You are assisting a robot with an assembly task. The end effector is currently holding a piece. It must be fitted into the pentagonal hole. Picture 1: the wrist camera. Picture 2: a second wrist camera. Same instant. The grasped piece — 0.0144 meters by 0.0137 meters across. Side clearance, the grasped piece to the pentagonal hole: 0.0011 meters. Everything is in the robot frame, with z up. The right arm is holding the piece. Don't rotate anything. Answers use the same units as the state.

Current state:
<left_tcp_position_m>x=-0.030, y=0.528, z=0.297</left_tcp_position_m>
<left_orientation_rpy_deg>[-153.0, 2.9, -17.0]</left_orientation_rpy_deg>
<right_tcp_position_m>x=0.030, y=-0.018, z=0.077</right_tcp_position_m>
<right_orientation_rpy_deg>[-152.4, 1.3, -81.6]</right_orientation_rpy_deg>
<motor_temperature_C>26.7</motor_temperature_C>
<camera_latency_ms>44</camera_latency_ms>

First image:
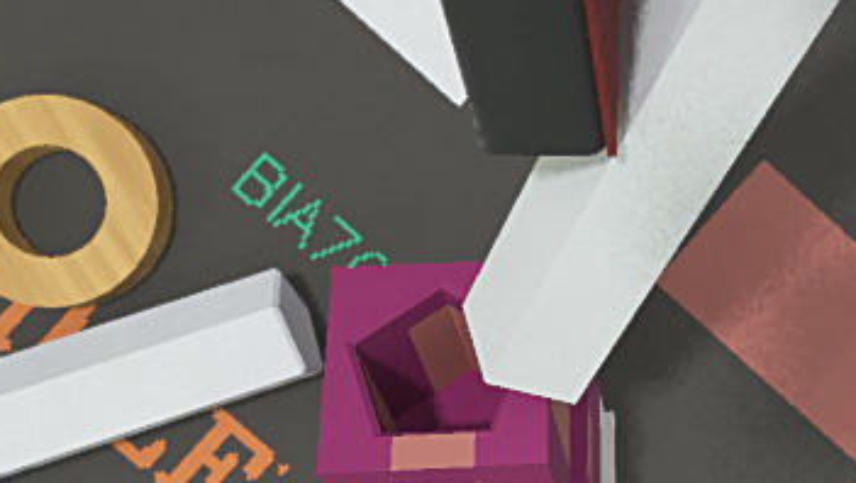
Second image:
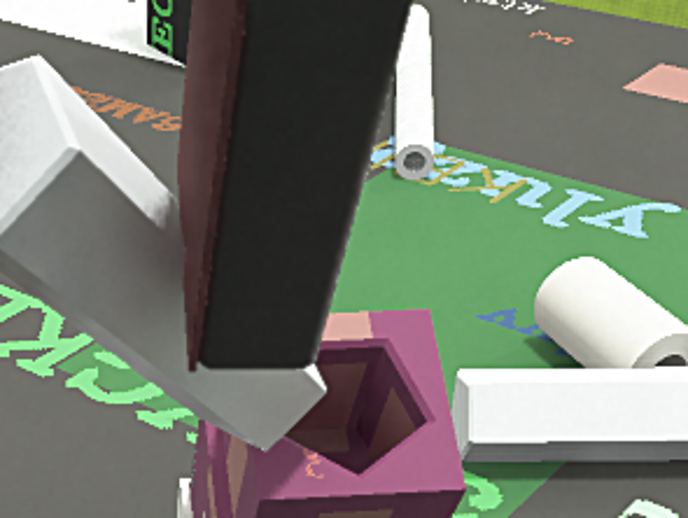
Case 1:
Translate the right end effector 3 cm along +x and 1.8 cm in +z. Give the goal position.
x=0.060, y=-0.018, z=0.095
